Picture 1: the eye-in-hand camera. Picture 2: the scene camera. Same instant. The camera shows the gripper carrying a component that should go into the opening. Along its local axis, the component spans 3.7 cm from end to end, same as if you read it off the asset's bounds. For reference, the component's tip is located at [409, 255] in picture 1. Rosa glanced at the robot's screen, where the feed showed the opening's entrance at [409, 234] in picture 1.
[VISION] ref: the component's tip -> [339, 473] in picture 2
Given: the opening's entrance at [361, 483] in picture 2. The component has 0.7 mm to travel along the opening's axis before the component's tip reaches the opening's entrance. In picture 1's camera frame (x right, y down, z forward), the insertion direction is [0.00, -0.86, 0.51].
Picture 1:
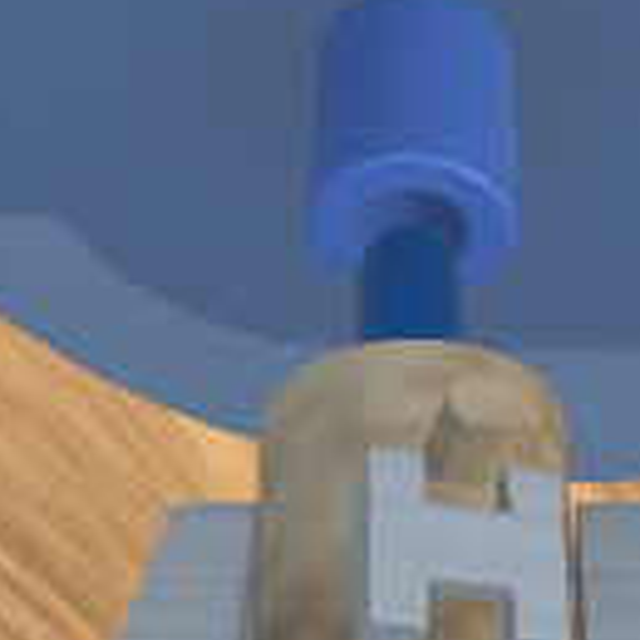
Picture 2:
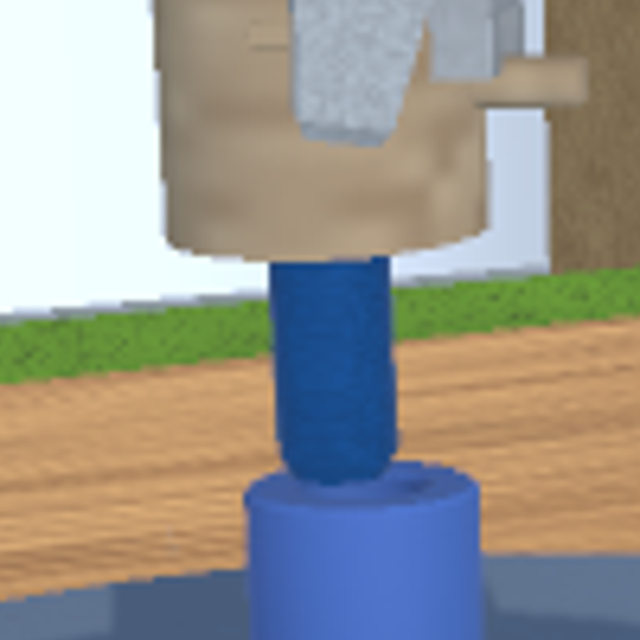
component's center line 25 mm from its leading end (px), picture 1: [414, 582]
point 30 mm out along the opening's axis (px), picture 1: [401, 630]
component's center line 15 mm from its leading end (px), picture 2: [326, 219]
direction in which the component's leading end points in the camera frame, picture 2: [0.06, 0.98, 0.17]
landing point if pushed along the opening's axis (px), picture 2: [339, 484]
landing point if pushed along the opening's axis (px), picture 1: [409, 247]
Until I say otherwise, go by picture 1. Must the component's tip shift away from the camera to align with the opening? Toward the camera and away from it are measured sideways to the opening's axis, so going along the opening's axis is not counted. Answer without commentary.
no
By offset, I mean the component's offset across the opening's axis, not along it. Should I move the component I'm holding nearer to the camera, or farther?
I should move it nearer.
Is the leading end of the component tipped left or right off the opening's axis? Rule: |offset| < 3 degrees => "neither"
neither
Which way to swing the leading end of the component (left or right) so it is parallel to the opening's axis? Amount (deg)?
right, 2 degrees
